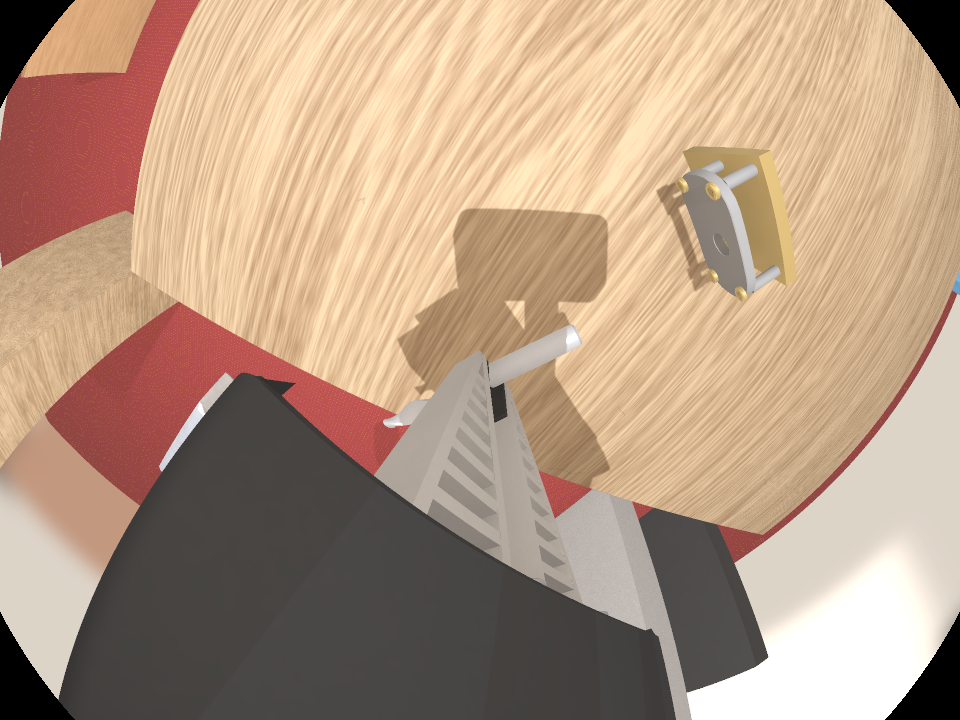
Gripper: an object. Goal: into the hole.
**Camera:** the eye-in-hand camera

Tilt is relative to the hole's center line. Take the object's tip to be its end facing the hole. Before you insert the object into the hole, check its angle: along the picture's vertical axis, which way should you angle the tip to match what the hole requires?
Up
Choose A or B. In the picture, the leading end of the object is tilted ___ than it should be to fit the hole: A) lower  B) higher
A
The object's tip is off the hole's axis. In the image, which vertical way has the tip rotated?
Down
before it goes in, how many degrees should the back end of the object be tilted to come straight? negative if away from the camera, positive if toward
-5.3°
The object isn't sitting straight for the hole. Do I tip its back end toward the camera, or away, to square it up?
Away
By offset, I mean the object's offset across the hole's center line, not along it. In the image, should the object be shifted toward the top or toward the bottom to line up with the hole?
Toward the top
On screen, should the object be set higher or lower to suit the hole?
higher
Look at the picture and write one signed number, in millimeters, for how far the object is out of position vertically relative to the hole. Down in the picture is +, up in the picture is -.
+1.7 mm
